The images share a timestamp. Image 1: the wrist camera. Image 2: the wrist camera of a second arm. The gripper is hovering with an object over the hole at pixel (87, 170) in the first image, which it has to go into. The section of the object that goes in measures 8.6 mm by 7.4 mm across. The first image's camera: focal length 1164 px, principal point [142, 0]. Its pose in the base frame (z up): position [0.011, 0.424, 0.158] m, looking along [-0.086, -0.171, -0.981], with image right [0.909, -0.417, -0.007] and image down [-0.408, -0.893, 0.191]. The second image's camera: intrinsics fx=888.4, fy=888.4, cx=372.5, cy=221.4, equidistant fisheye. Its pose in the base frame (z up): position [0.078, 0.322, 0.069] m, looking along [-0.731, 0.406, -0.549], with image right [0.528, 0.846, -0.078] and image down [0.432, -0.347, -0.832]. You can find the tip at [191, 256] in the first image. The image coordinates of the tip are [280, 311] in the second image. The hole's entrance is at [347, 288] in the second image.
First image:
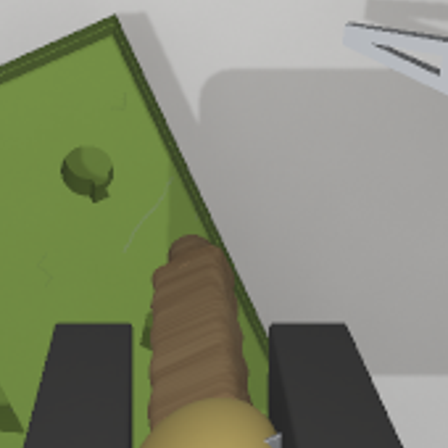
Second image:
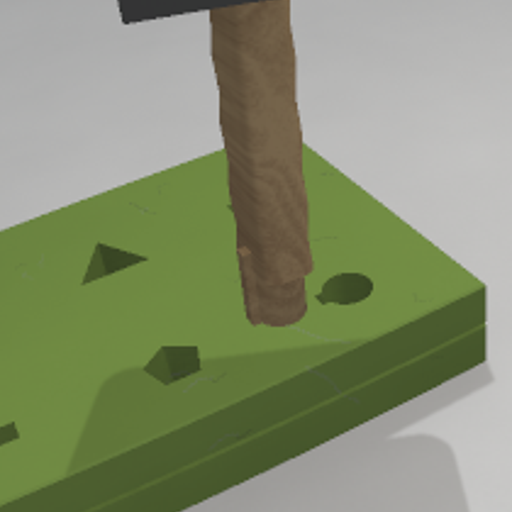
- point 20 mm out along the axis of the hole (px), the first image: [79, 218]
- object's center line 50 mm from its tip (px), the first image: [201, 424]
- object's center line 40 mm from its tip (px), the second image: [251, 38]
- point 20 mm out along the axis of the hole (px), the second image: [334, 181]
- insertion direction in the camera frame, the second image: [0.08, 0.83, 0.55]
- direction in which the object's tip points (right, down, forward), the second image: [0.03, 0.85, 0.53]
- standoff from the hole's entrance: 10.0 mm
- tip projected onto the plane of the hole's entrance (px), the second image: [290, 363]
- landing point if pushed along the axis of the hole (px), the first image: [189, 231]

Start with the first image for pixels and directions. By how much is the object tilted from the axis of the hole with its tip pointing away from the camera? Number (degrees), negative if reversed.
3

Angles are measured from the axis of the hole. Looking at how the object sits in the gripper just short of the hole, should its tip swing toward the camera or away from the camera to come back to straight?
Its tip should swing 3° toward the camera.

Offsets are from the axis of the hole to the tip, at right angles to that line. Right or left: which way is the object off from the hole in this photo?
It's off to the right.

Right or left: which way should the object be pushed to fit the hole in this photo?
It should be pushed to the left.

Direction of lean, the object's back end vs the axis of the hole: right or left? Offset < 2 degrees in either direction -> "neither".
neither

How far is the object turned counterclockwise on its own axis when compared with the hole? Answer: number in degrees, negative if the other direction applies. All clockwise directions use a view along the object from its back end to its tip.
1

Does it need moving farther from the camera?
No.

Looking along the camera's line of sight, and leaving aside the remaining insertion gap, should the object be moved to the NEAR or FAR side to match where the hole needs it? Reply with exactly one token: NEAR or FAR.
NEAR
